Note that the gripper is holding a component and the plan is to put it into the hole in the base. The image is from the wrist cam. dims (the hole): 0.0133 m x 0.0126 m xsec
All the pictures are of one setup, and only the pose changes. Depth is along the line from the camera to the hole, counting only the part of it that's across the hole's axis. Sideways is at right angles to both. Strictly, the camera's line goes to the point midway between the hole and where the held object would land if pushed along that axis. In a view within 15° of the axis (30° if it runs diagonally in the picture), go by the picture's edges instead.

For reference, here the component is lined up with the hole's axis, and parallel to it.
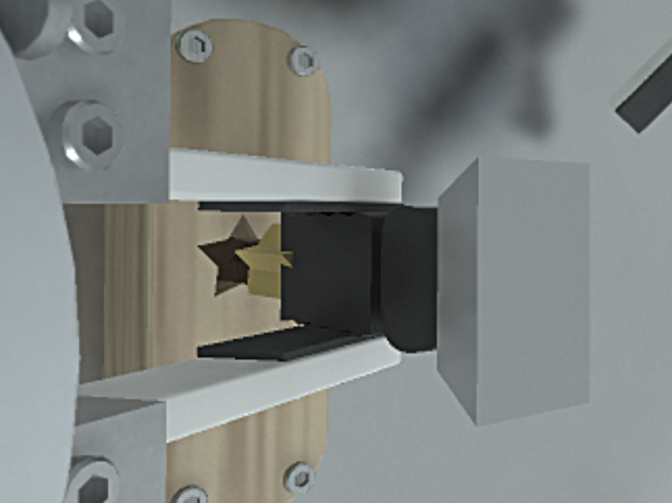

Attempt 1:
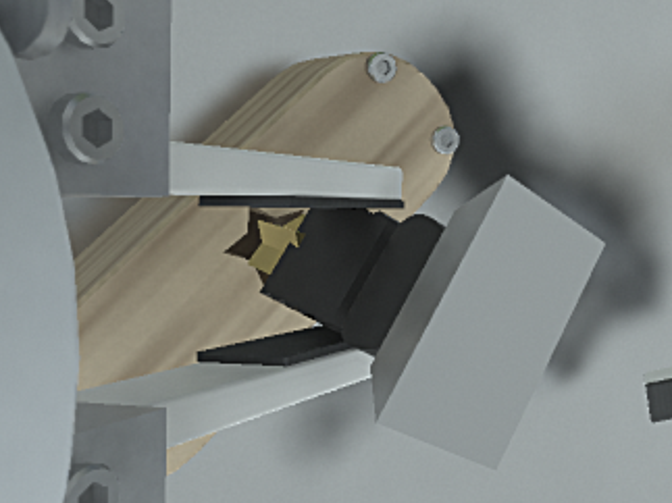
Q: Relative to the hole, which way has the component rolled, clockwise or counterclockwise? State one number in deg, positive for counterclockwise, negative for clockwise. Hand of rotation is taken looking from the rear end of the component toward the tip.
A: 14

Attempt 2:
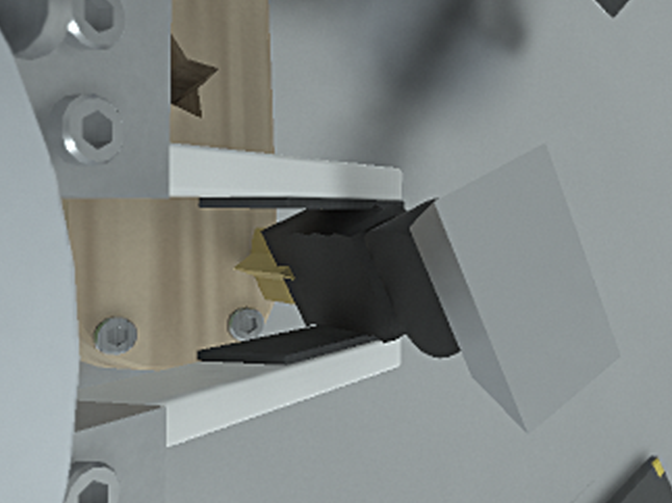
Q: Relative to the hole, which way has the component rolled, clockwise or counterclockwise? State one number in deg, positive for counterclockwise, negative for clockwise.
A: 26

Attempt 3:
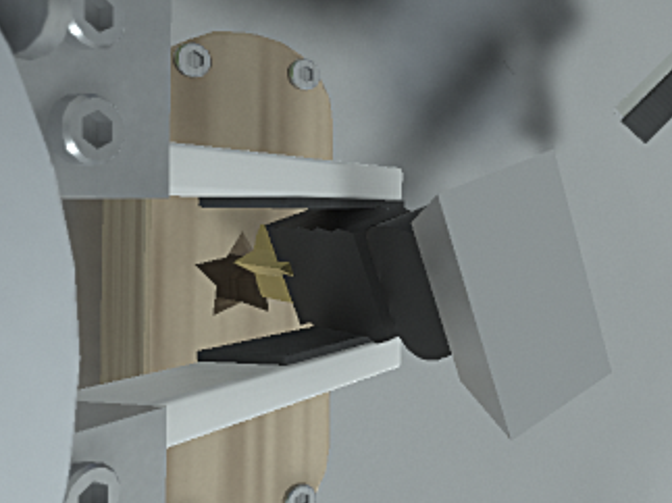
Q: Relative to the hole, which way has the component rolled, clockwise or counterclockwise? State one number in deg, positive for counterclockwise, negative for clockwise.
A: 20

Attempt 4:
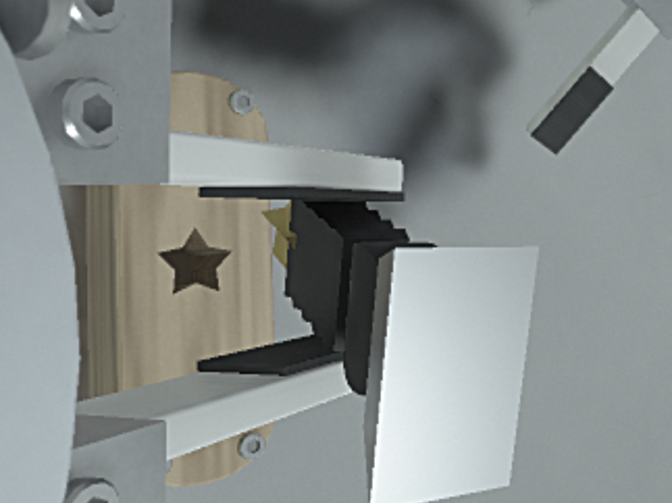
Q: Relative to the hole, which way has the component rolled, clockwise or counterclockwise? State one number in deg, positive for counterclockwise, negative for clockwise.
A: 0

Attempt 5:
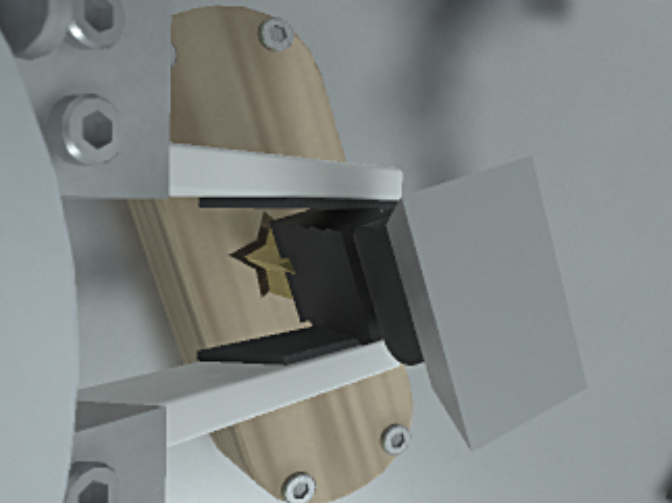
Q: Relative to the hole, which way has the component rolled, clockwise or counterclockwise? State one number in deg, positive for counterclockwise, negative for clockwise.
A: 0

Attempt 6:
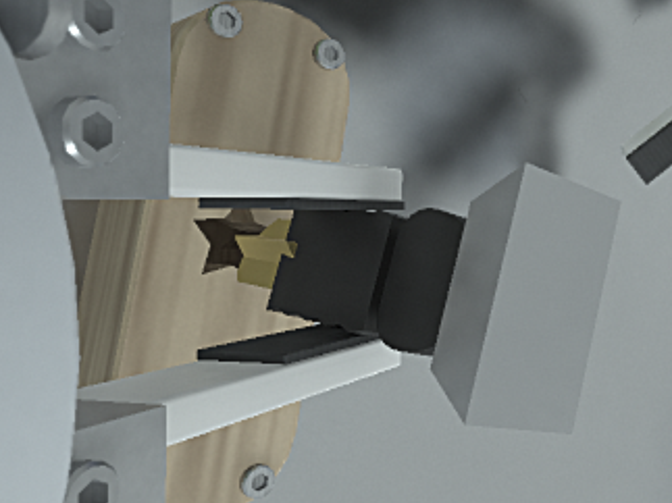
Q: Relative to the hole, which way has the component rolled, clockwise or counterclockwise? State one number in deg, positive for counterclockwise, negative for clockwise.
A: -5

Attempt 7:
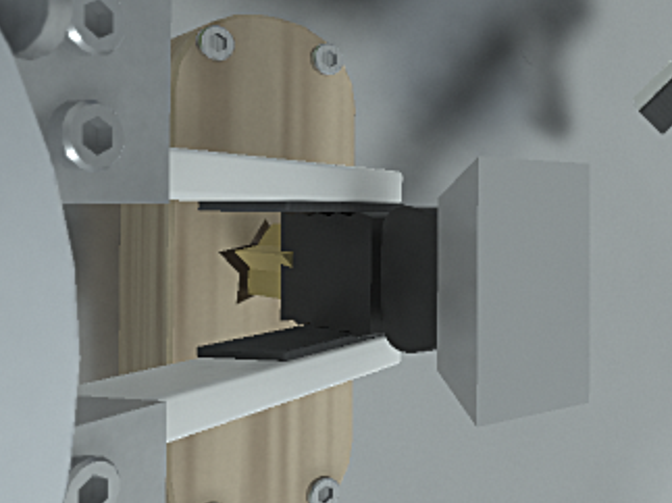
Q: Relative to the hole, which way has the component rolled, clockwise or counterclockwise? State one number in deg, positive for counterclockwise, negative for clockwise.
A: 0
